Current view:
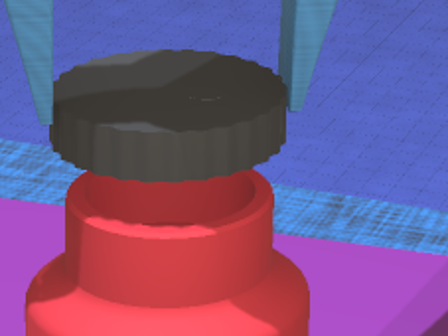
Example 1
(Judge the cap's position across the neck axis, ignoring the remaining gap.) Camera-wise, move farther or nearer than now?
Nearer
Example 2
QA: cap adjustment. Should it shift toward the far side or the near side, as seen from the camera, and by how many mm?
Near side, 5.6 mm
